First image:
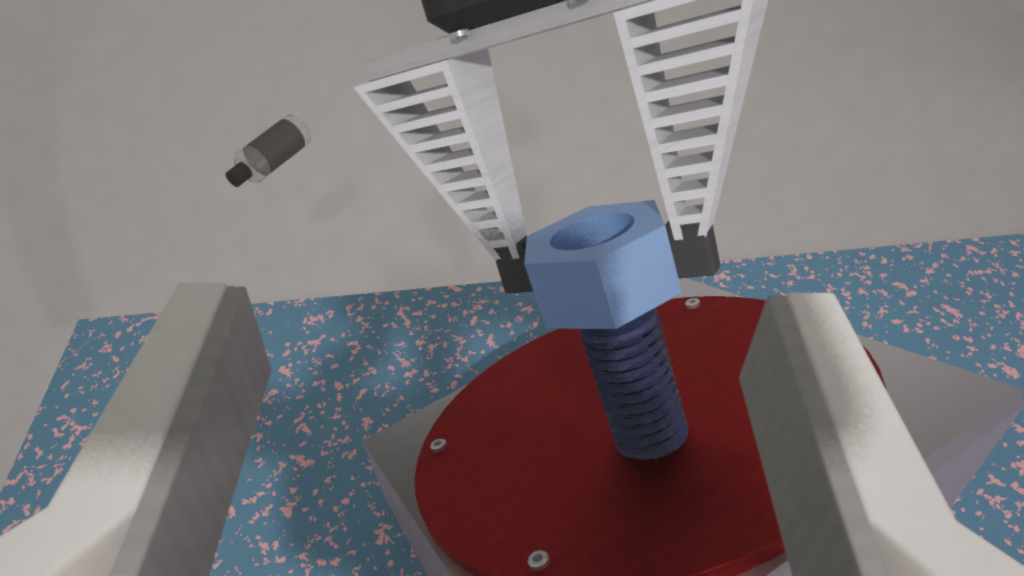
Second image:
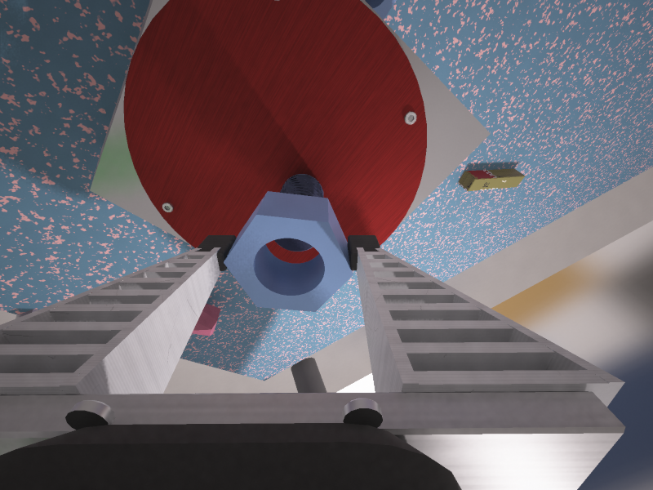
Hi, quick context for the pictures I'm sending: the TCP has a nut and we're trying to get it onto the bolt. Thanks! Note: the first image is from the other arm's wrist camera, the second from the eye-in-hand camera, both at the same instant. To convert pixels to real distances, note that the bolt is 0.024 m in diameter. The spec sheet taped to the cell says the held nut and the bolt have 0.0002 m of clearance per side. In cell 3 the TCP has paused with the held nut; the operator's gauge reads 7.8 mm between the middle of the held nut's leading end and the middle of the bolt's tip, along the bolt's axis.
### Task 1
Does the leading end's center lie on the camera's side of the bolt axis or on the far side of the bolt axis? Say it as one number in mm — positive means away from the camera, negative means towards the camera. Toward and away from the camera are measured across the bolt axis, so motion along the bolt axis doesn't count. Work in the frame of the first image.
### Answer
0.1
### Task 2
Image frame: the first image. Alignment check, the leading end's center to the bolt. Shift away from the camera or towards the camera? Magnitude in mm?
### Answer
Towards, 0.1 mm
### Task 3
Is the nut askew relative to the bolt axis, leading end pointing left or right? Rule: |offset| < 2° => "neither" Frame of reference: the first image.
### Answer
neither
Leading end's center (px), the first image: (610, 294)
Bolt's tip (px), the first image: (617, 318)
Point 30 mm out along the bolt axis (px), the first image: (589, 225)
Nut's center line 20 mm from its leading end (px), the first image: (592, 232)
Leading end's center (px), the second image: (294, 238)
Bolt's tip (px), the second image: (296, 230)
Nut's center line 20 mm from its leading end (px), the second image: (289, 268)
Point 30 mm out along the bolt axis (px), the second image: (288, 272)
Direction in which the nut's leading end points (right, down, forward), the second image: [-0.01, -0.52, 0.85]
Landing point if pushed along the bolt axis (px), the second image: (296, 229)
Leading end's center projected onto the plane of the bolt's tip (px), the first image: (617, 318)
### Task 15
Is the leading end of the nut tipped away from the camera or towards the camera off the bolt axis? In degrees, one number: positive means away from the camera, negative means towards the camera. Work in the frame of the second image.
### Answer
0
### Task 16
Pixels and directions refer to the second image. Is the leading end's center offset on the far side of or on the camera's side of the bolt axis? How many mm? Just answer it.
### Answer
Camera's side, 0.1 mm
